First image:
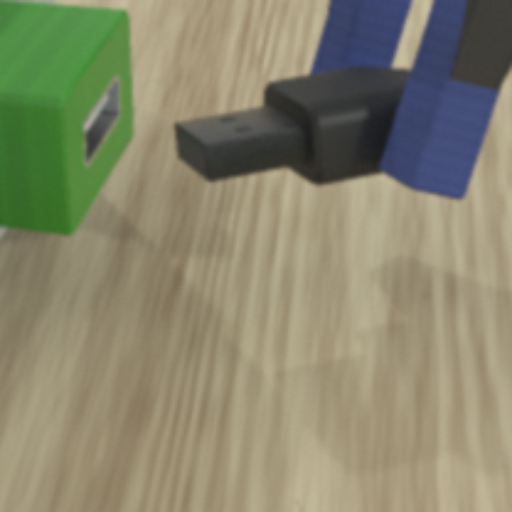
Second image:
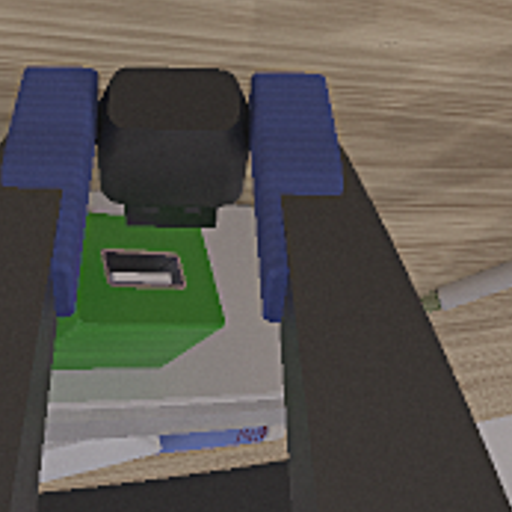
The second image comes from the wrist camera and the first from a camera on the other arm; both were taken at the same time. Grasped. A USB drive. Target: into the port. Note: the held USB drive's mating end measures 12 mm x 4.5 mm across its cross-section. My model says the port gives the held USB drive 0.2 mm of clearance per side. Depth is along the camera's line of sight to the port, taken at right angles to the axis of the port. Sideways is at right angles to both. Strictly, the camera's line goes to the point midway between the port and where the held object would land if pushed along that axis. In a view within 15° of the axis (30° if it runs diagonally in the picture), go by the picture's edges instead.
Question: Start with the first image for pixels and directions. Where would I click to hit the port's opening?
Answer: (101,120)
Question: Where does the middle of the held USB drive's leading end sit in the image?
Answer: (189,152)
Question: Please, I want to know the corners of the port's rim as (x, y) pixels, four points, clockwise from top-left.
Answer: (116,77), (118,114), (86,164), (84,126)
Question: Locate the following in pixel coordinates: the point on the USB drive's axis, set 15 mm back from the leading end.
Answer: (312,128)
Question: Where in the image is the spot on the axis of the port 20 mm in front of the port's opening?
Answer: (273,137)
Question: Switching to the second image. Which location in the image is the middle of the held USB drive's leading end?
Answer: (171,212)
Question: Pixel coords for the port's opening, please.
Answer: (144,269)
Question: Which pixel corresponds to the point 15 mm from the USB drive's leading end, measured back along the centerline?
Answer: (172,159)
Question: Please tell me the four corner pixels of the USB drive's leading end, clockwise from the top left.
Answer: (126,196), (216,198), (216,229), (125,227)
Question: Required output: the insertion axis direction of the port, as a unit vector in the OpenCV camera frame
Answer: [-0.55, 0.54, 0.63]
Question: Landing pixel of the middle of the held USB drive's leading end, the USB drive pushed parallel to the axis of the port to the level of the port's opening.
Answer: (132,246)
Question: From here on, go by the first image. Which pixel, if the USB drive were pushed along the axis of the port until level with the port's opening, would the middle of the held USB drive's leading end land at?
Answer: (106,143)
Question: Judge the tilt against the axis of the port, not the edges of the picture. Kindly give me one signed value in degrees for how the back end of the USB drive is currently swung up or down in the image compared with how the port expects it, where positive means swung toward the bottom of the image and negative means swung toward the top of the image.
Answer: -16°
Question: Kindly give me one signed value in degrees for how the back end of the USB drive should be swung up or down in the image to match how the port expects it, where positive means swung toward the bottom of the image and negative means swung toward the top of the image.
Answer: +16°
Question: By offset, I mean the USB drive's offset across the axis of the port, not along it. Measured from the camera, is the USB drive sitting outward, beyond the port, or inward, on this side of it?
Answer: Outward
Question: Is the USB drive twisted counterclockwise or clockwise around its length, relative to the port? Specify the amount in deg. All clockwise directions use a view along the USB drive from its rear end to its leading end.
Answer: 14° clockwise
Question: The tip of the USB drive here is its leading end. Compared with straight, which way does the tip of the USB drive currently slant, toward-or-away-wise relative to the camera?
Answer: Toward the camera
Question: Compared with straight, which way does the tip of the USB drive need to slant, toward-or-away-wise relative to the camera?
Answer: Away from the camera
